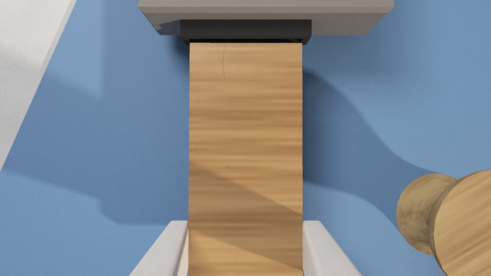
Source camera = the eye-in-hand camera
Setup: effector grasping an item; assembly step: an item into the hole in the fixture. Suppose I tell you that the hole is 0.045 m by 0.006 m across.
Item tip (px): (245, 44)
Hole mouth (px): (245, 41)
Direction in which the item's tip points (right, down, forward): [0.00, -1.00, 0.03]
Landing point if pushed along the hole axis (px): (245, 41)
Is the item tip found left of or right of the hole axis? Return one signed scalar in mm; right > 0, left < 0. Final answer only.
0.0
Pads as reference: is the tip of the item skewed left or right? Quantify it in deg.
0 degrees
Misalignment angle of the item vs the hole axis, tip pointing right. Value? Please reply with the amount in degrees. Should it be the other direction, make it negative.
0
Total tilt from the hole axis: 0 degrees
